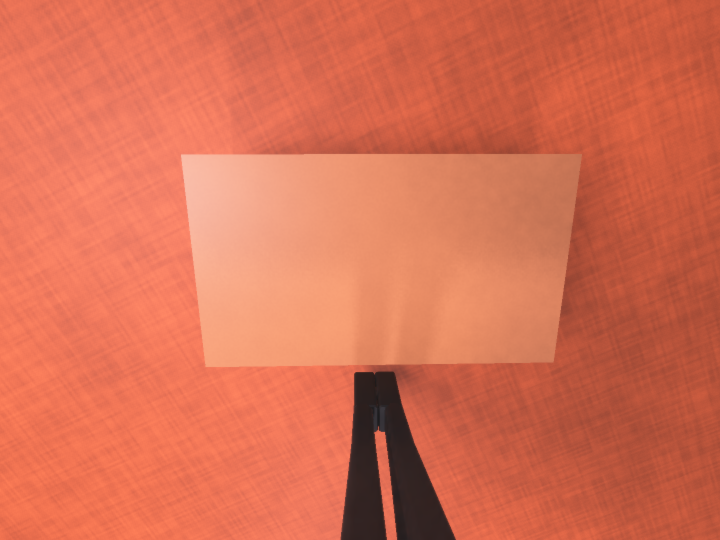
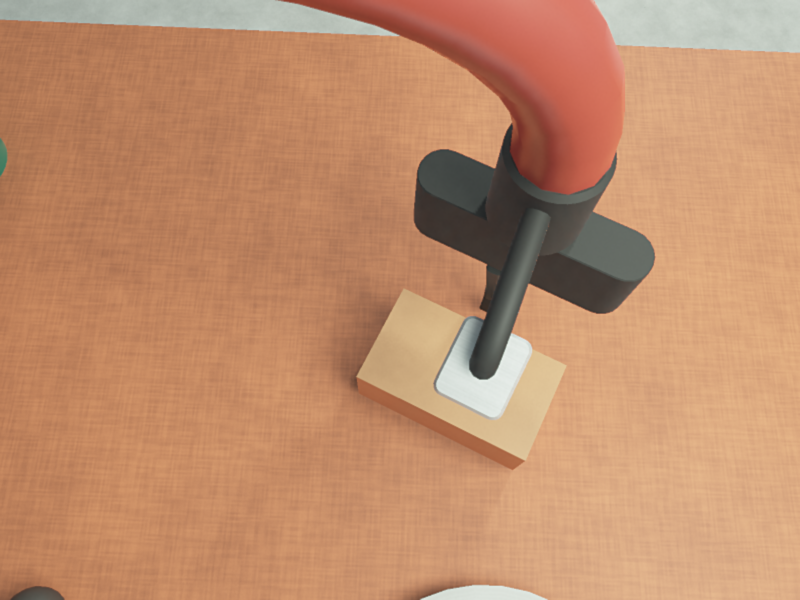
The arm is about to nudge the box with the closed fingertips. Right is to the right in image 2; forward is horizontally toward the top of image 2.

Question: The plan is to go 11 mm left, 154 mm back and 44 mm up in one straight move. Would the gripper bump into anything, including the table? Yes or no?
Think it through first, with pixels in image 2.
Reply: Path of the gripper's tip: (493, 307) to (497, 520)
Height above the table: 10 mm to 54 mm
After 27 mm, a finger hits the box at (507, 337).
Answer: Yes
